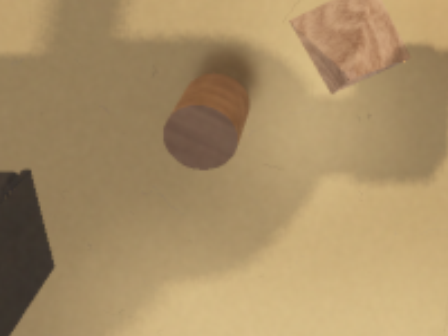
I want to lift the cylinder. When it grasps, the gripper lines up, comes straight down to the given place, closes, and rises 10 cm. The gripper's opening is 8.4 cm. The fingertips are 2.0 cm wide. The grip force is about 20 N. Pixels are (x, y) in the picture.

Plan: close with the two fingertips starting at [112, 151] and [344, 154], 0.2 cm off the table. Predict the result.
It slips out as the fingers close.
